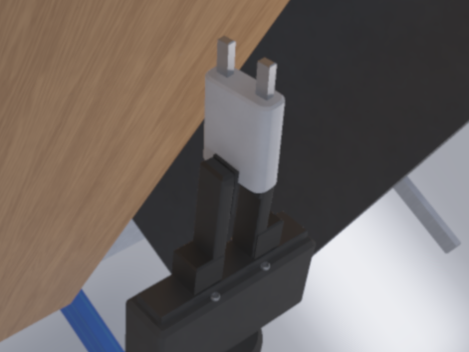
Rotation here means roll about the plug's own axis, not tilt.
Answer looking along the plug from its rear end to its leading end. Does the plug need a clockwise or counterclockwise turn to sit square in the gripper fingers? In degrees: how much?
counterclockwise, 4.9°
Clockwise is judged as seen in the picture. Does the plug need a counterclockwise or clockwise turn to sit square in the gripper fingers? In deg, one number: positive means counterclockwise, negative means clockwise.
-4.9
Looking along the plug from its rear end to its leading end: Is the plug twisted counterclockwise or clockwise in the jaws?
clockwise
